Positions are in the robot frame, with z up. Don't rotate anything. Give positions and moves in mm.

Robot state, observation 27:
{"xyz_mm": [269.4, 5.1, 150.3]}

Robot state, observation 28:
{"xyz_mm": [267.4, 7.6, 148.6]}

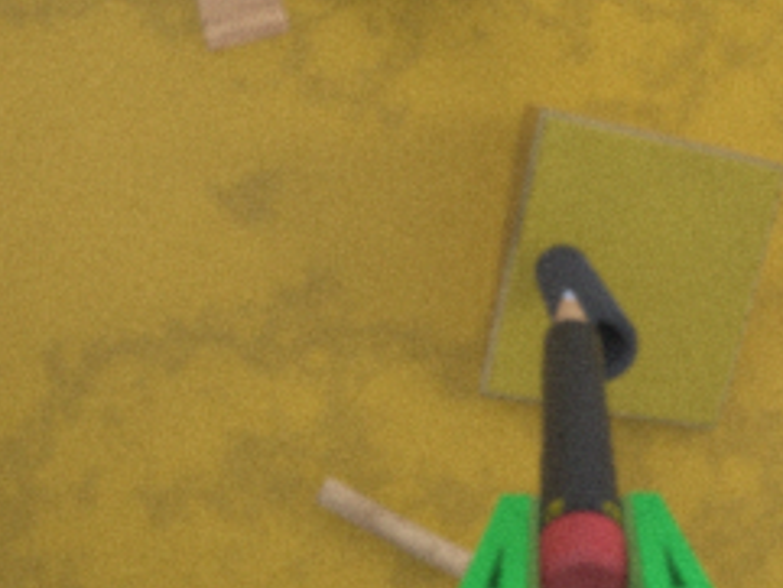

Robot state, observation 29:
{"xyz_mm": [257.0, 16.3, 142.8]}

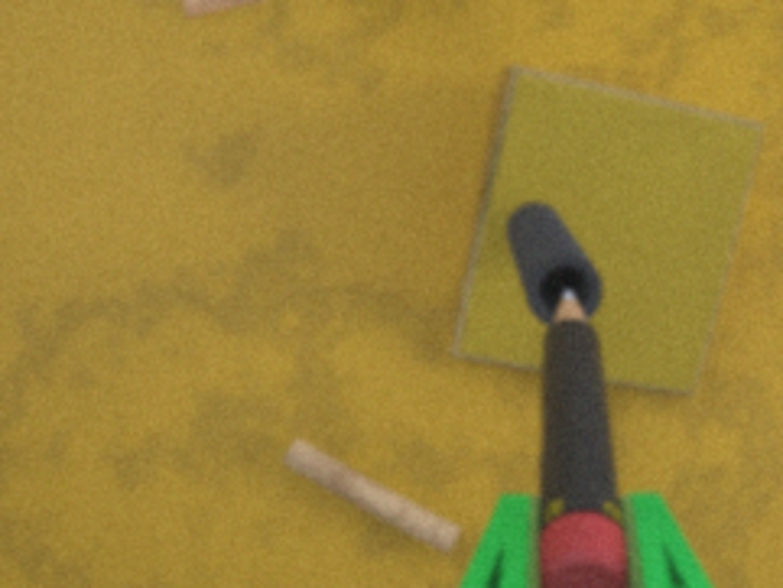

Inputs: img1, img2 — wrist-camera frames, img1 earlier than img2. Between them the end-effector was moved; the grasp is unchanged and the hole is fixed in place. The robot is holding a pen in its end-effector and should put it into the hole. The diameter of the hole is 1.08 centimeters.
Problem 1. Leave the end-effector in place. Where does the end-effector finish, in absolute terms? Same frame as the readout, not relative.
[257.0, 16.3, 142.8]
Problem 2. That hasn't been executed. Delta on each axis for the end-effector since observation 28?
[-10.4, 8.7, -5.8]
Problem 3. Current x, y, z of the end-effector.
[257.0, 16.3, 142.8]
